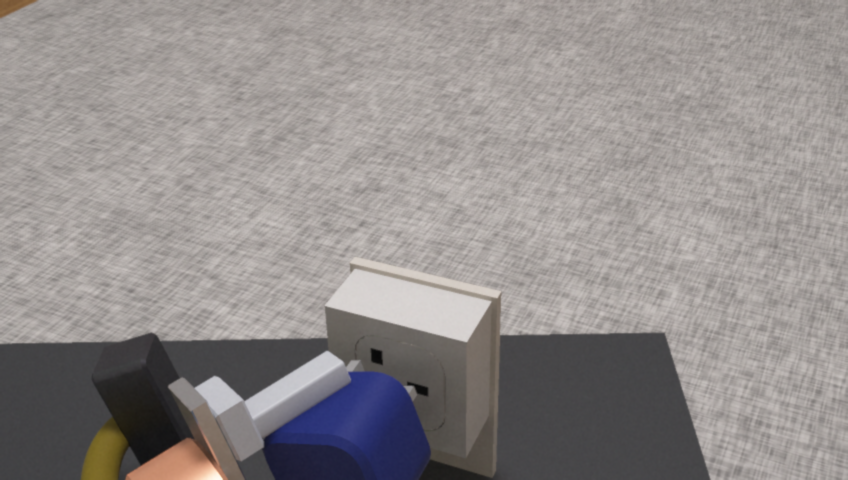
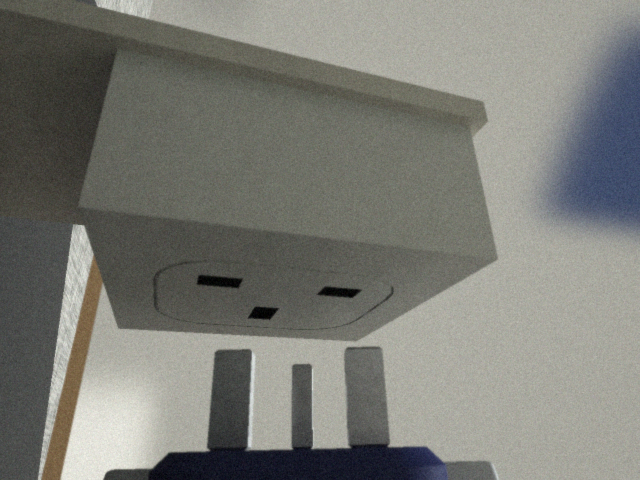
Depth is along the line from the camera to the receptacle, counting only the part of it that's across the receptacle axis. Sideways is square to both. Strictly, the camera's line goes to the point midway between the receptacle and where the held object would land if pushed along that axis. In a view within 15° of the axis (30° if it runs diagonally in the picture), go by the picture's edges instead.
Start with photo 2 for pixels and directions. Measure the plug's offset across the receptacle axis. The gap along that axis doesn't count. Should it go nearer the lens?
Yes
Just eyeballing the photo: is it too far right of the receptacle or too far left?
It's too far right.
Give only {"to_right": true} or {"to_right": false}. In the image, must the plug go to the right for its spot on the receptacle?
{"to_right": false}
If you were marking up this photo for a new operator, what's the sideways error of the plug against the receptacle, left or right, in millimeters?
Right, 6 mm
